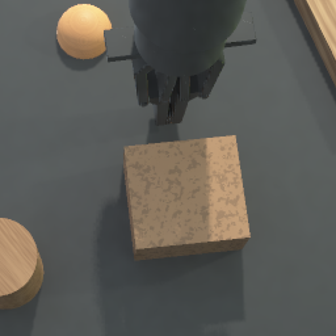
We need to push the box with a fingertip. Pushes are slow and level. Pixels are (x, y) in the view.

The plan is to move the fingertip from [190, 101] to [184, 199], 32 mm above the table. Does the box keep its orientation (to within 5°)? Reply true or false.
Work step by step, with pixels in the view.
In the view, it goes mostly down.
The center of mass is at [184, 198]. Projected to the push's height, it's at [185, 194].
The push's line passes through the center of mass.
Pushing down, through the center of mass, slides it with almost no turn.
Answer: true
